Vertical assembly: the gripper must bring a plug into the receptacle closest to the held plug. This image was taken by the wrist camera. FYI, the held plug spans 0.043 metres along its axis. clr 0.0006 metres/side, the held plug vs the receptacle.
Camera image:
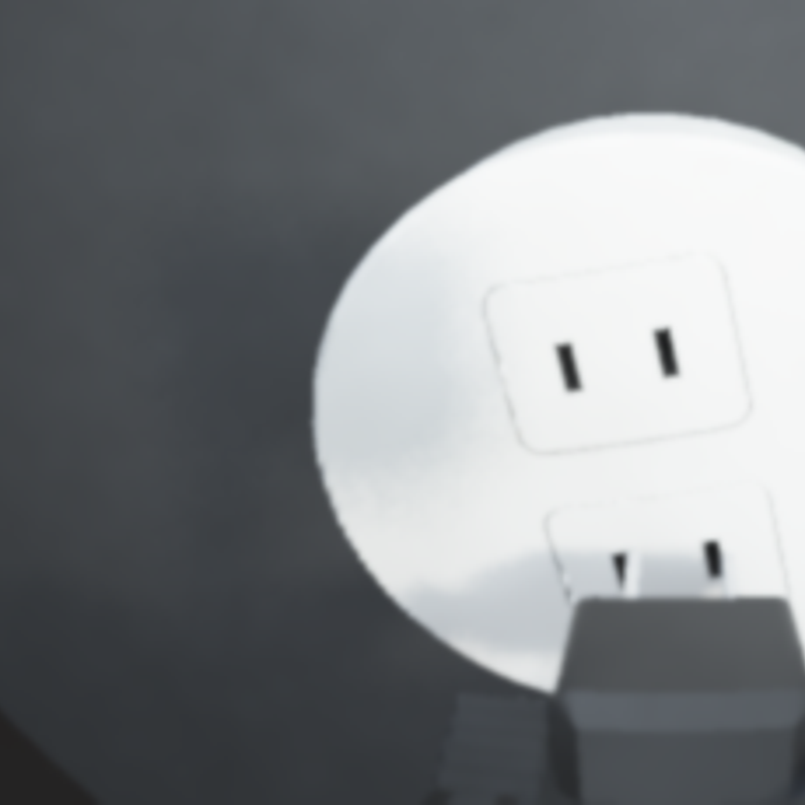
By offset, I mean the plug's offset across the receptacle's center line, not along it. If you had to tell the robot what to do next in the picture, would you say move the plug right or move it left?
I'd say move it left.
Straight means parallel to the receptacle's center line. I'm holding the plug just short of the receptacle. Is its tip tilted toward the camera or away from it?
Away from the camera.
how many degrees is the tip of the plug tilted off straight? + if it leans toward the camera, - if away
-8.9°
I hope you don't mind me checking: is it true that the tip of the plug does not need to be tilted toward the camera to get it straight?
No
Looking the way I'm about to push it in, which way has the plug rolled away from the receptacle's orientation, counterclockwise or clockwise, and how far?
Clockwise, 10.7°.
